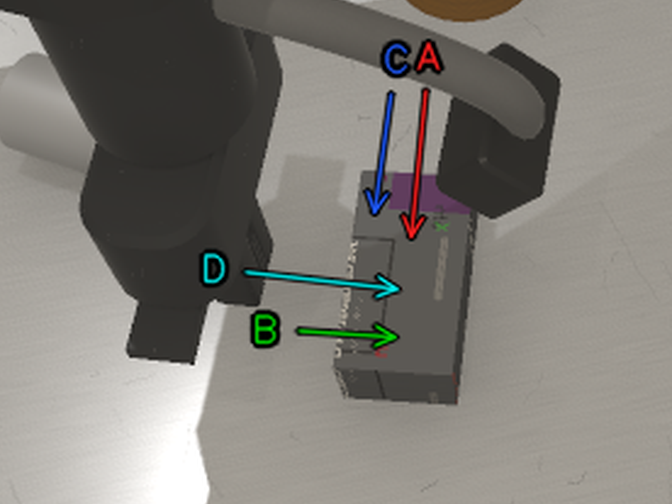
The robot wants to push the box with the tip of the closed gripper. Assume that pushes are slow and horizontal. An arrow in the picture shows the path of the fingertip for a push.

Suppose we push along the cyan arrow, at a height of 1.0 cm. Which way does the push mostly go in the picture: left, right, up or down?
right

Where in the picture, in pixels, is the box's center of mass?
[409, 286]

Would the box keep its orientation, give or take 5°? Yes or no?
Yes
